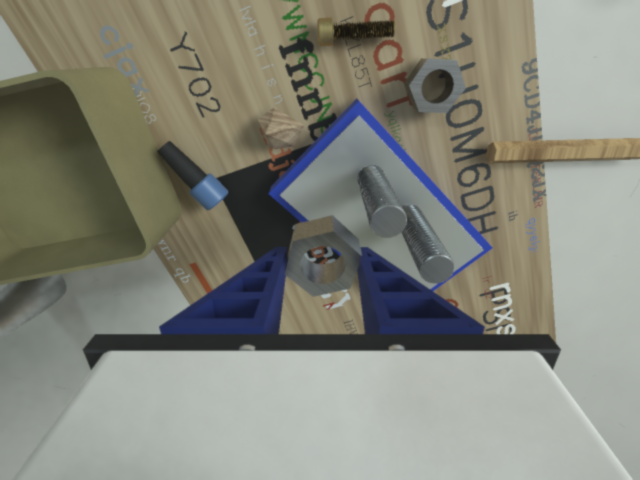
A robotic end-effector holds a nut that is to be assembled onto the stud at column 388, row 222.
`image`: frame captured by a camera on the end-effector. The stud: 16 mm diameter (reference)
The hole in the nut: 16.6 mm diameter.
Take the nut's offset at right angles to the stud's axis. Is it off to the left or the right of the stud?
left
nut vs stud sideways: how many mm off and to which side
28.4 mm, left
